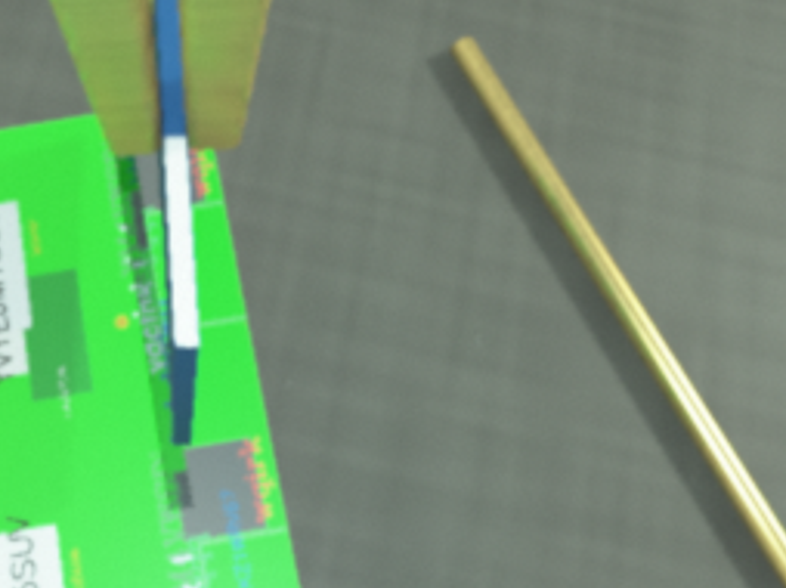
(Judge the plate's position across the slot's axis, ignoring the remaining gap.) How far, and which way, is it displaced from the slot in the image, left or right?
4.8 mm right

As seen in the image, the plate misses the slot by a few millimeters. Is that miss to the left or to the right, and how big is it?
To the right, 4.8 mm

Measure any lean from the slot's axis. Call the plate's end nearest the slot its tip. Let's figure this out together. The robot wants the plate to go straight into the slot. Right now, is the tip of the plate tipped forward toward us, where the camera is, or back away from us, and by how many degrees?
Forward toward us, 1.7 degrees.

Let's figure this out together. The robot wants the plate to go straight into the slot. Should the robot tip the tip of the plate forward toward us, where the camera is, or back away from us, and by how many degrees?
Back away from us, 1.7 degrees.

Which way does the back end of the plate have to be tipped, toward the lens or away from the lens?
Toward the lens

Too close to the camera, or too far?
Too far.

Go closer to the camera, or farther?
Closer.

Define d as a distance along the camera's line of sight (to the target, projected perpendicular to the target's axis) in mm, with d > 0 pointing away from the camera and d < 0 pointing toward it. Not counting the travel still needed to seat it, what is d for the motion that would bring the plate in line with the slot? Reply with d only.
-6.7

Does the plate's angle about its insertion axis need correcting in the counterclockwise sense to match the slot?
Yes.

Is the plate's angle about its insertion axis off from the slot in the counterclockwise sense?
No.

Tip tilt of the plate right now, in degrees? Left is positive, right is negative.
+2.4°

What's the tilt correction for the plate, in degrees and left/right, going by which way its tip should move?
2.4° right

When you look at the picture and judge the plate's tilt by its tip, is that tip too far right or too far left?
The tip is too far left.
